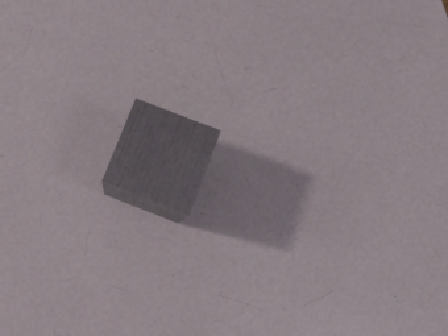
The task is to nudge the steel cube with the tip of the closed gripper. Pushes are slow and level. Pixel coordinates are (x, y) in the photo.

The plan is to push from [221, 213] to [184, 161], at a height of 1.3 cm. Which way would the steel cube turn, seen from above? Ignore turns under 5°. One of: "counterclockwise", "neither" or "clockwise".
counterclockwise
